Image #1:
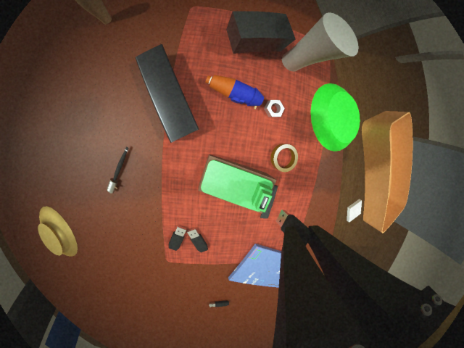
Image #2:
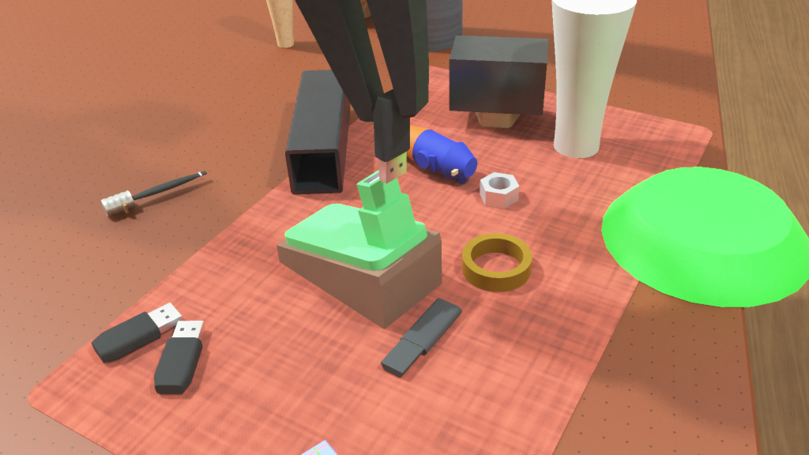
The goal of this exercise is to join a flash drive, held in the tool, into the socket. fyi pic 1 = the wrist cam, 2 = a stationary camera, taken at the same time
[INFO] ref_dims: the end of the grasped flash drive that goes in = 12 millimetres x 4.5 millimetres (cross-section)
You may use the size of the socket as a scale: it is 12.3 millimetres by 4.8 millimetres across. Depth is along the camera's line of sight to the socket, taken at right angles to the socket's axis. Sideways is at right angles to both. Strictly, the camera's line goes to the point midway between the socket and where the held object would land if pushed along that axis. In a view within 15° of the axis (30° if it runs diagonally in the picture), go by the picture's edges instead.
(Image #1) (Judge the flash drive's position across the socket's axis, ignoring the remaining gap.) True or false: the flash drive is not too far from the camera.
False
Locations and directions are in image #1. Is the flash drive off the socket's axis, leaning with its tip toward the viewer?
Yes
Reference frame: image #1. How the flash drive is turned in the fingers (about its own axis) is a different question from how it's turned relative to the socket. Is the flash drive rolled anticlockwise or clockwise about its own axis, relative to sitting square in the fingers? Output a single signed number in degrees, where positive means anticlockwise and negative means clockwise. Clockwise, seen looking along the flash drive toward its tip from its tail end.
-24
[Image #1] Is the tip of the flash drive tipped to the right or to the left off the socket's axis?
Left
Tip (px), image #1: (280, 215)
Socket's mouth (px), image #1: (264, 203)
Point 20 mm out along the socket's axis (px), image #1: (267, 212)
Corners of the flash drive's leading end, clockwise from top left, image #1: (281, 209), (285, 210), (279, 221), (275, 220)
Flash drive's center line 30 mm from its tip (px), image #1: (299, 234)
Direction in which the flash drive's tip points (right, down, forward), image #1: [-0.23, -0.27, 0.94]
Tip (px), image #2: (392, 176)
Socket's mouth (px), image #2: (375, 176)
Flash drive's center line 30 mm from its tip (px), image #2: (392, 114)
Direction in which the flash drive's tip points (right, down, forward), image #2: [0.00, 0.78, 0.63]
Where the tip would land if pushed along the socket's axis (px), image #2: (395, 186)
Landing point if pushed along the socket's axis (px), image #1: (279, 213)
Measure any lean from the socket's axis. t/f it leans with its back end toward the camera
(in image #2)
true
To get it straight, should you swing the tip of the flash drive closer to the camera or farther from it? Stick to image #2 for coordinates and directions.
closer
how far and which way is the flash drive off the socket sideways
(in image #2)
7 mm right
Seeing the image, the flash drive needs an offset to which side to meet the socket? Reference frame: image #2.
The left
